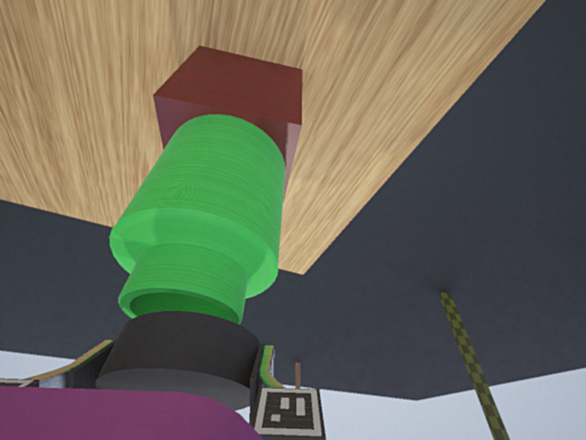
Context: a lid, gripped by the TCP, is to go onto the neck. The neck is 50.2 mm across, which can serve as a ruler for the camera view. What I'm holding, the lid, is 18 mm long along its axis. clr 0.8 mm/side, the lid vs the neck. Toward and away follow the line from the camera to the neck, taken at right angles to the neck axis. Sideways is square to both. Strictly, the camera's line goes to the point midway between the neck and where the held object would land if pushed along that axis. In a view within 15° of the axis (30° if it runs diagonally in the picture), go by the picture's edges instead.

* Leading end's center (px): (194, 343)
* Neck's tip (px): (182, 315)
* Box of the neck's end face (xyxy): [120, 288, 239, 335]
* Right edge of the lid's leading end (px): (258, 354)
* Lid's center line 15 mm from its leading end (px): (183, 385)
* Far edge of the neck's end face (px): (178, 333)
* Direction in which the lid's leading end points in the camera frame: [0.01, -0.67, 0.74]
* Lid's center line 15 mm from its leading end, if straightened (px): (183, 386)
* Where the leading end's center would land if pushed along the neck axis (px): (200, 320)
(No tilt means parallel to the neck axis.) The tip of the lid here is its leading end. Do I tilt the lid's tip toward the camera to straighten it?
Yes.
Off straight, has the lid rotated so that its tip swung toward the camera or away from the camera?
Away from the camera
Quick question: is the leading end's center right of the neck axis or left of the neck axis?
Right
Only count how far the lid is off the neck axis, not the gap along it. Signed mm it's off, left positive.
-8.1 mm
